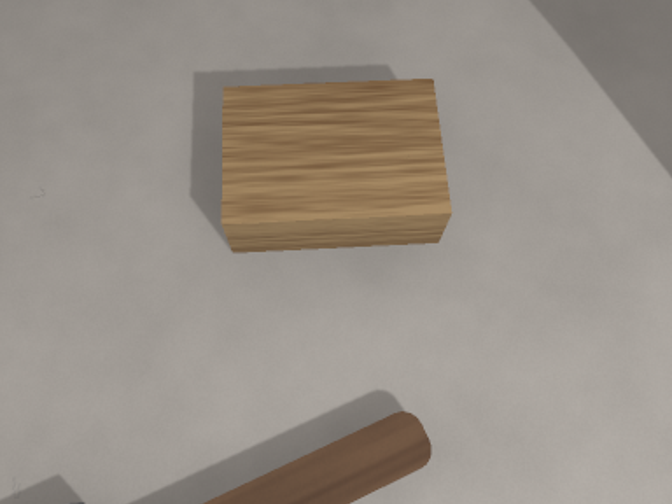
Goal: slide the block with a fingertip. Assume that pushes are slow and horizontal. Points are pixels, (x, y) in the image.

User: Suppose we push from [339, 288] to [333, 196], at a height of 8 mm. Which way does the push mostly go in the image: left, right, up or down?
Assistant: up

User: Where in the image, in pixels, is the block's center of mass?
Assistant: [332, 166]

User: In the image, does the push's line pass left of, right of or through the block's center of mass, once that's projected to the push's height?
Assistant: Through it

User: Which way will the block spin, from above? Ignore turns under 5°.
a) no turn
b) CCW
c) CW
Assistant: a
